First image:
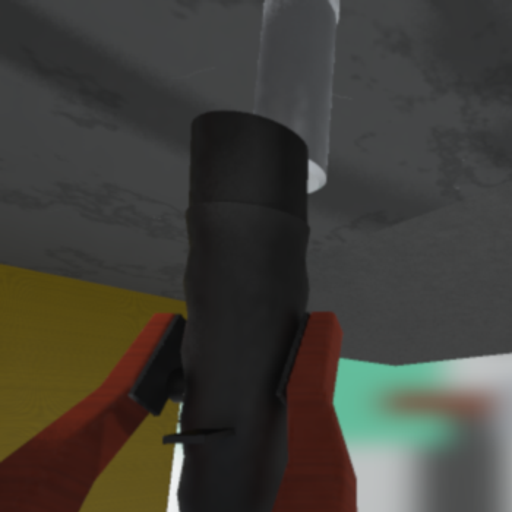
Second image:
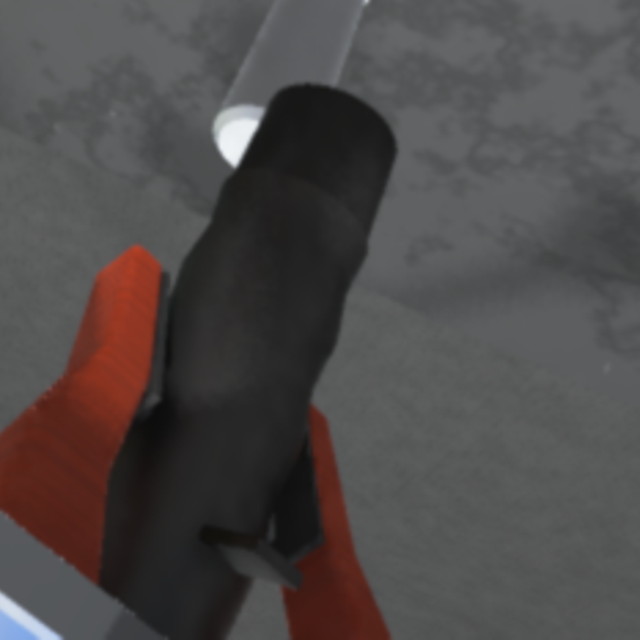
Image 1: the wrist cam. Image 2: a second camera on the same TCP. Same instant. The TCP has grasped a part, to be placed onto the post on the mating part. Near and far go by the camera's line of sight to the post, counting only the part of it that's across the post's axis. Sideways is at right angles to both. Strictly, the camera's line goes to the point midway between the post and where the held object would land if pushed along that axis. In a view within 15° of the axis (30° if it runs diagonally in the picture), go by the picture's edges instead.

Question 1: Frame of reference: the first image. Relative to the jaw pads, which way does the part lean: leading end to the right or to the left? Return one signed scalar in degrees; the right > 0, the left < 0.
0
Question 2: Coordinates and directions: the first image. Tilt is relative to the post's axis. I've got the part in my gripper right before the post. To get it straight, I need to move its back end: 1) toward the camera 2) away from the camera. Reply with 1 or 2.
1
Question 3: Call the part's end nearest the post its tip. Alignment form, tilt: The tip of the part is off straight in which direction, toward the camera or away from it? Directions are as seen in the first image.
The tip is off straight by 6° toward the camera.
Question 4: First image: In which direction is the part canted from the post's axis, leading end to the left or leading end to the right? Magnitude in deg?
4° left
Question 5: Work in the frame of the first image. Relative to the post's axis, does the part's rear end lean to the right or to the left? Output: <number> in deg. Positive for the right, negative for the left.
+4
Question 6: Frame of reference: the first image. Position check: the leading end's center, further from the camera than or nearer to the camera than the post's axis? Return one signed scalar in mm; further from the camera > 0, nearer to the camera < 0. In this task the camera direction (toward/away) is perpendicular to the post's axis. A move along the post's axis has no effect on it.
-18
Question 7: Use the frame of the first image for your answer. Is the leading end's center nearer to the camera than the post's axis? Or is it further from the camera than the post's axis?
nearer
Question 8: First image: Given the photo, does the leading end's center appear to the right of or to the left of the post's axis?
left
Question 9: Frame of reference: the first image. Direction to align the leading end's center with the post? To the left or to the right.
right
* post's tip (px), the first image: (288, 178)
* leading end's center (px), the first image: (253, 140)
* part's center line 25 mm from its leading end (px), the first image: (251, 238)
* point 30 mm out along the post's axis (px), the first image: (280, 273)
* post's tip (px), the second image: (258, 150)
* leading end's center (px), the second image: (331, 130)
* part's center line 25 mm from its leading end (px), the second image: (284, 240)
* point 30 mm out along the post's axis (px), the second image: (207, 271)
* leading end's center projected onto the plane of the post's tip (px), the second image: (333, 122)
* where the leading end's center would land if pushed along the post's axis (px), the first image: (253, 132)
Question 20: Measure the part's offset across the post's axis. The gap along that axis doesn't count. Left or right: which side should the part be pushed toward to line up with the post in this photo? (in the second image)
left
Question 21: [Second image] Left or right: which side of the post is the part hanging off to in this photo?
right
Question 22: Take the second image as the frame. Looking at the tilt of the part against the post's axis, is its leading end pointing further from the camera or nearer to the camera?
nearer
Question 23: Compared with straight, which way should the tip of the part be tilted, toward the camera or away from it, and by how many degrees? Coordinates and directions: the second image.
Away from the camera, 6°
